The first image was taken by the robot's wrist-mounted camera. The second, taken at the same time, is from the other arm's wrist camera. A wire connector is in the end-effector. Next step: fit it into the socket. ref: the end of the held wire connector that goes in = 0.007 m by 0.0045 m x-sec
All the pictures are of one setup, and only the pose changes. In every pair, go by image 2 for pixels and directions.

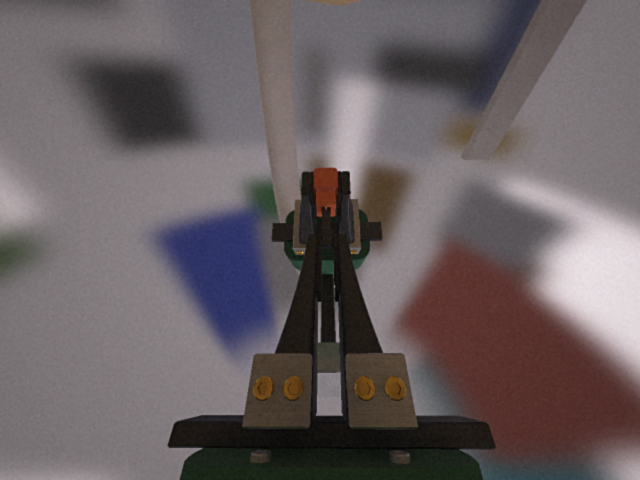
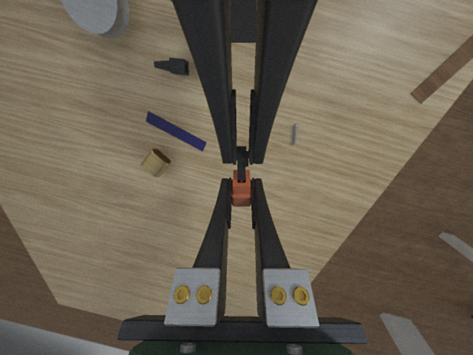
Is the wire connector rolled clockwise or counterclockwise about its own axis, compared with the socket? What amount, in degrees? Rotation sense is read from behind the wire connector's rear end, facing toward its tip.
0°

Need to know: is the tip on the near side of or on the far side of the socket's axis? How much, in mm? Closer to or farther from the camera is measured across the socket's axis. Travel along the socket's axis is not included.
0 mm

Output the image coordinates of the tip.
(241, 175)

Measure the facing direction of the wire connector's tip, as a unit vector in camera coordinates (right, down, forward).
[0.01, 0.61, 0.79]

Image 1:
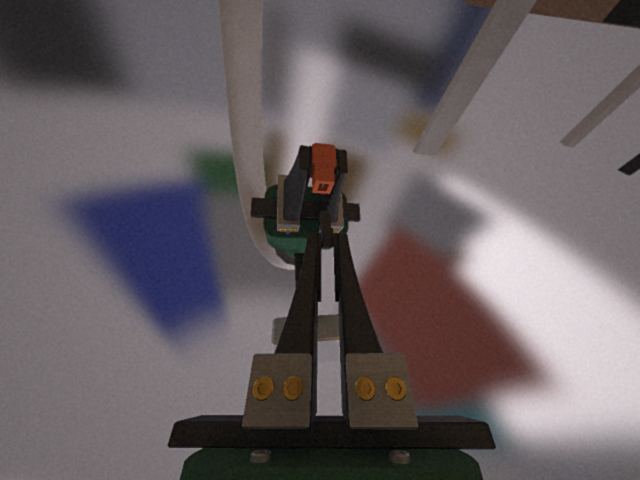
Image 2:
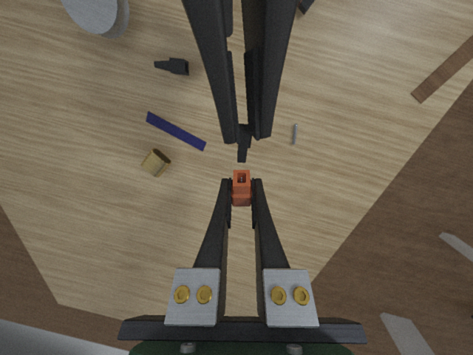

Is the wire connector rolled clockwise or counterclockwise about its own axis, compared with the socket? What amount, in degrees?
counterclockwise, 1°

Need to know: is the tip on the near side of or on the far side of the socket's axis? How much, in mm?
far side, 1 mm

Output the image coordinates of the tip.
(241, 157)

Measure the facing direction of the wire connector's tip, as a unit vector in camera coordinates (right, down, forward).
[-0.05, 0.52, 0.85]

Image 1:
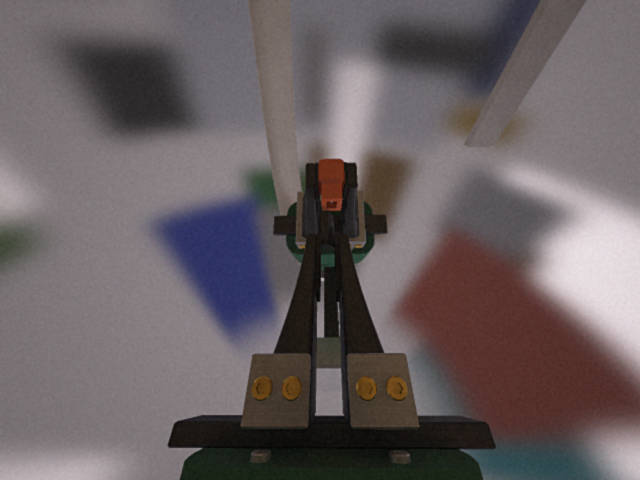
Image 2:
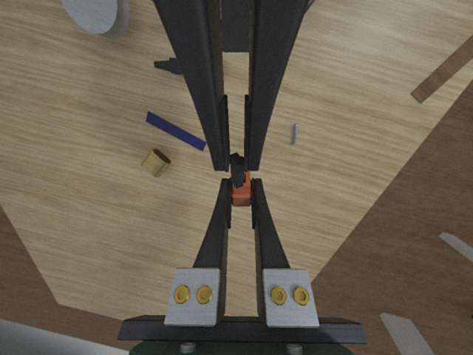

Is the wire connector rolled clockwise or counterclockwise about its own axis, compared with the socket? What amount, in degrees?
counterclockwise, 29°

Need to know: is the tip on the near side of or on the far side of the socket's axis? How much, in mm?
near side, 6 mm

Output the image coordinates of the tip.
(237, 183)

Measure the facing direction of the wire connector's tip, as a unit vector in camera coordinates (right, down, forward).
[0.01, 0.65, 0.76]
